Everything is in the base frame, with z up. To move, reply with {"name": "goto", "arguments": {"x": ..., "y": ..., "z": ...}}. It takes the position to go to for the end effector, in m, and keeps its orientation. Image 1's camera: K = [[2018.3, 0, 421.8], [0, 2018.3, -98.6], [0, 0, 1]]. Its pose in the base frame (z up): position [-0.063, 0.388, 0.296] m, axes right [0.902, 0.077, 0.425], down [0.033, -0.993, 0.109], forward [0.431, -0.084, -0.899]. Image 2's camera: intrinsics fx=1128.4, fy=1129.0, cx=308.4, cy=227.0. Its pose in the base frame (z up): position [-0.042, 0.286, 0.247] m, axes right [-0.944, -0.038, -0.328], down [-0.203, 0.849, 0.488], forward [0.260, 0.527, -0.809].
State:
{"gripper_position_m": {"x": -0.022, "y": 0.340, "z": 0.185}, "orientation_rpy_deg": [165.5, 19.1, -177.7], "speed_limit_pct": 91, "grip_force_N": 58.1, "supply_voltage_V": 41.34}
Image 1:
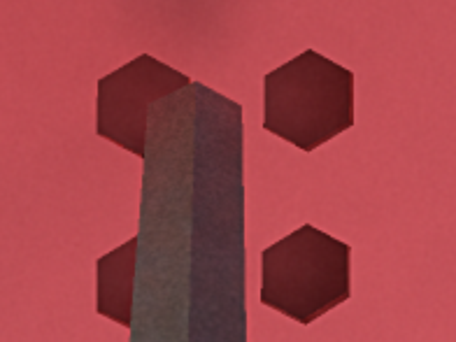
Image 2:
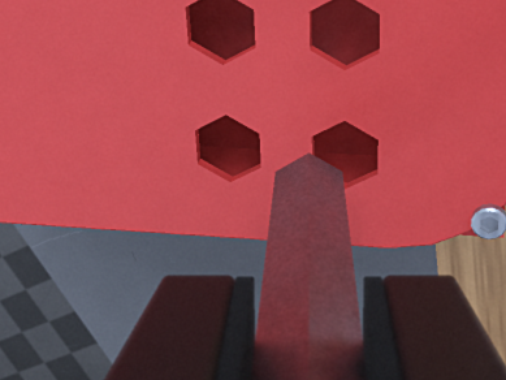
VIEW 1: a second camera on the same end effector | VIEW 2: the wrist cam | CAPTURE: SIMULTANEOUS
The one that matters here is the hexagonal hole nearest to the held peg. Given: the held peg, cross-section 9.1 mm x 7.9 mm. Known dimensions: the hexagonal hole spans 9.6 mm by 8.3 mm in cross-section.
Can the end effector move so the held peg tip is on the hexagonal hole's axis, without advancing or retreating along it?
{"name": "goto", "arguments": {"x": -0.025, "y": 0.340, "z": 0.184}}
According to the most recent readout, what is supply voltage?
41.34 V
